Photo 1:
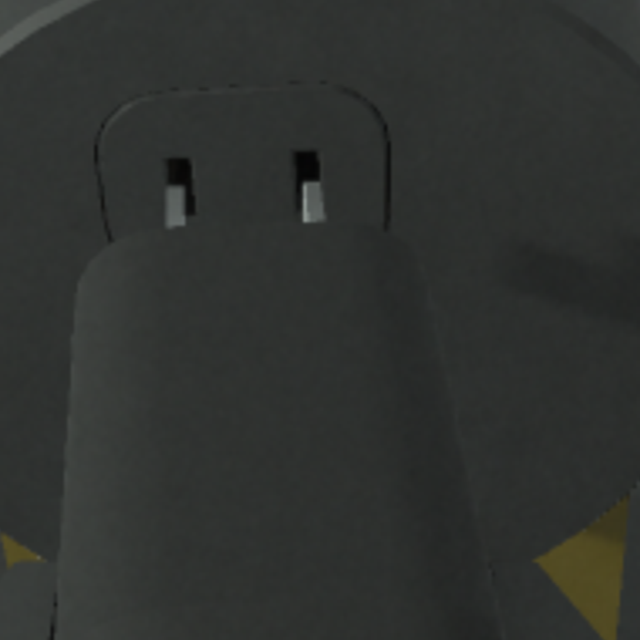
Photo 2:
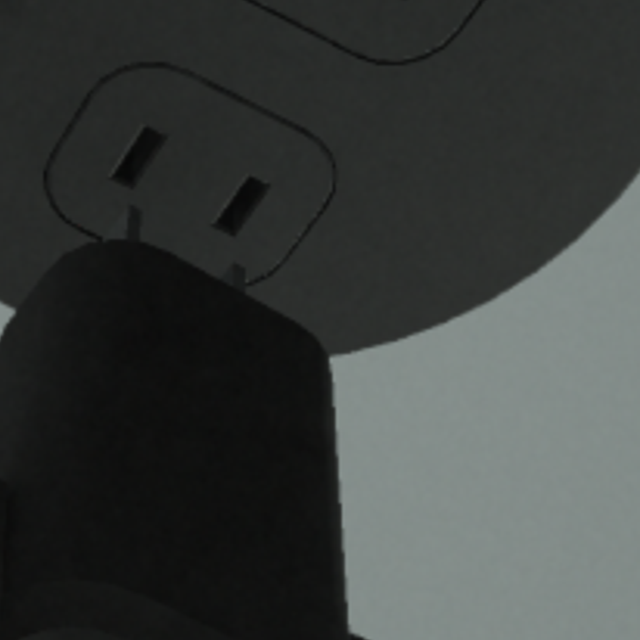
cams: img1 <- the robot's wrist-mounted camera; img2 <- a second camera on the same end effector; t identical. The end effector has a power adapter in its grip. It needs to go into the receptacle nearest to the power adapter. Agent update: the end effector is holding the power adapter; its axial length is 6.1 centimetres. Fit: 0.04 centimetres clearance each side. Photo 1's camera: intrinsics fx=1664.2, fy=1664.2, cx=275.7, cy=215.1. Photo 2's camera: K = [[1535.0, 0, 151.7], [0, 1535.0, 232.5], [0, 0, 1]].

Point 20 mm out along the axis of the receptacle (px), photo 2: (191, 296)
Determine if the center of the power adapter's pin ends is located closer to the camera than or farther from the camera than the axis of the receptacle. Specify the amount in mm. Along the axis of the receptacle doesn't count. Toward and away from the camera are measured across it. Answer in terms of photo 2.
Farther, 3.1 mm
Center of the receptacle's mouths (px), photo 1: (245, 186)
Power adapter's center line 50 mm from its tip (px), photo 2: (143, 632)
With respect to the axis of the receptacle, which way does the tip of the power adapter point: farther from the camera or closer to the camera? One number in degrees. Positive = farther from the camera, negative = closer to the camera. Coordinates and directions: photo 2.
1.0
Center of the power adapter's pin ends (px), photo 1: (243, 210)
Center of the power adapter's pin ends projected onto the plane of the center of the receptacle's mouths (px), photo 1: (243, 156)
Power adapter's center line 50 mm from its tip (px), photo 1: (274, 622)
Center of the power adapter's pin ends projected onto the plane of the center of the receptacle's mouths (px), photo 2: (172, 205)
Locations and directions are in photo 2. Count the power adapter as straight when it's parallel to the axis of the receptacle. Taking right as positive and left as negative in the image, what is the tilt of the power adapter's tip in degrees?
2.3°
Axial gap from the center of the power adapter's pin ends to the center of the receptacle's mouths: 9.1 mm
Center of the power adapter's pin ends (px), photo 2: (172, 255)
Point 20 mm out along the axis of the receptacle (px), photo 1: (245, 313)
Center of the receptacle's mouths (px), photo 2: (190, 181)
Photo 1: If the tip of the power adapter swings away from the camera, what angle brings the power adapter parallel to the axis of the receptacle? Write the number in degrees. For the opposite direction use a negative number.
-0.4
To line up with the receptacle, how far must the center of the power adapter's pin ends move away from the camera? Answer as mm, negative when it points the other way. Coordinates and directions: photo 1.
3.6
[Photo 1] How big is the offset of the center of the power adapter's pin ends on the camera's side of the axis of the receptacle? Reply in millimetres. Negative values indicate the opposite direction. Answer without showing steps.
3.6
